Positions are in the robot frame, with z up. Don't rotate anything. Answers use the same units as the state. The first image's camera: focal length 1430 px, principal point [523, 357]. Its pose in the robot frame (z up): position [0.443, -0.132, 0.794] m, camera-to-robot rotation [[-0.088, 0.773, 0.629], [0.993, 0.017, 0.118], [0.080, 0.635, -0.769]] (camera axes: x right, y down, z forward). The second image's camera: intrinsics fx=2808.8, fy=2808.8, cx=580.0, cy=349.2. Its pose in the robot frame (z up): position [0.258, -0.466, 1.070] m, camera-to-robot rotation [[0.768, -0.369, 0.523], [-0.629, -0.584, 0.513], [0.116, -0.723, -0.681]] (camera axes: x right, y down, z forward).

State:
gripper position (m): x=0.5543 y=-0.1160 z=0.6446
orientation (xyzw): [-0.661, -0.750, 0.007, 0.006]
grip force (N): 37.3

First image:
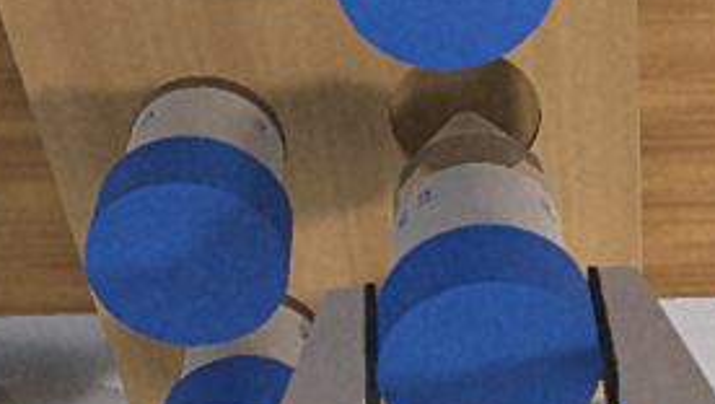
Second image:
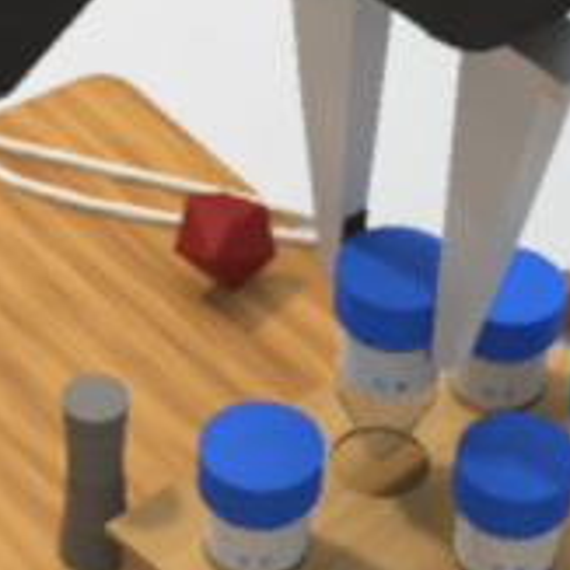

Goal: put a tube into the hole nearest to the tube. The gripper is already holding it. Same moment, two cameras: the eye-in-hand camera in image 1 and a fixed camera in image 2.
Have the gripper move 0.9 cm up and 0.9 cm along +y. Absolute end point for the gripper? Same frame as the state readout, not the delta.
x=0.5543 y=-0.1070 z=0.6536
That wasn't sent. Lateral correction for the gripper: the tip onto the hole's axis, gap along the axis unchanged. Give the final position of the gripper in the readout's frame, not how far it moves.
x=0.5543 y=-0.1161 z=0.6446
